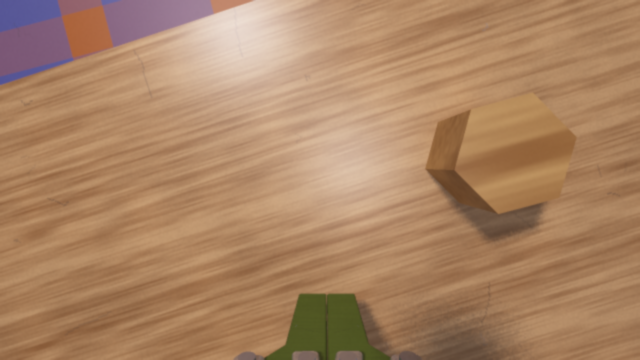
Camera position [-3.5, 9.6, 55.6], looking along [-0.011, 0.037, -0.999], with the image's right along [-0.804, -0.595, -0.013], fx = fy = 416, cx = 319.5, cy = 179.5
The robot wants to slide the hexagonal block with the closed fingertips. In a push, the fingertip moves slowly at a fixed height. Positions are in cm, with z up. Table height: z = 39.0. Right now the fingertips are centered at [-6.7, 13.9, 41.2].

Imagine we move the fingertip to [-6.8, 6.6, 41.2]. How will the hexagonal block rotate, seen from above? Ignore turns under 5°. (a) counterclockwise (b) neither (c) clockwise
c
